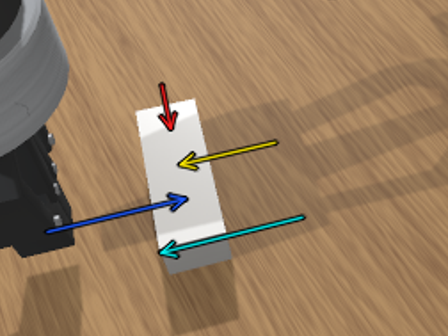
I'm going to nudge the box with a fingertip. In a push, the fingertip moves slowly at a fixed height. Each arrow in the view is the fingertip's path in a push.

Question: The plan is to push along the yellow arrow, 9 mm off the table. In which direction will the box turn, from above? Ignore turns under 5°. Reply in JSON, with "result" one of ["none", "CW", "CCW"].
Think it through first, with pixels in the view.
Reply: The push goes from (275, 142) to (180, 164).
In the view, it goes mostly left.
The center of mass is at (182, 182). Projected to the push's height, it's at (183, 186).
The push's line passes above the center of mass.
Pushing left, above the center of mass, turns it counterclockwise.
Answer: {"result": "CCW"}
